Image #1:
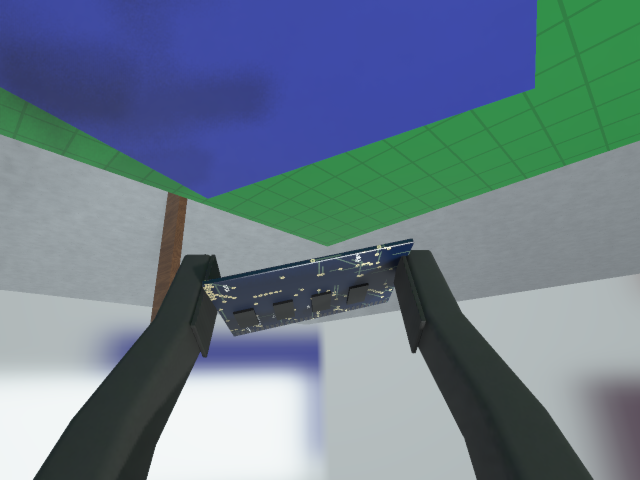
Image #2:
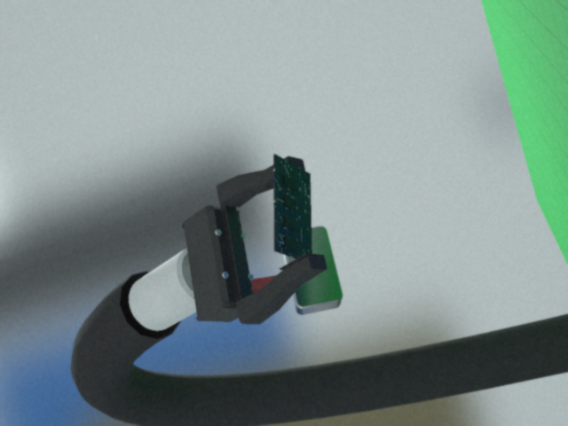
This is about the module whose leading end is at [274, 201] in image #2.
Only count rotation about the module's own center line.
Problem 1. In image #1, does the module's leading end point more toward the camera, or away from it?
away
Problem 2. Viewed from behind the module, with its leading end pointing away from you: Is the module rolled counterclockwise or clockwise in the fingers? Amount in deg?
counterclockwise, 12°
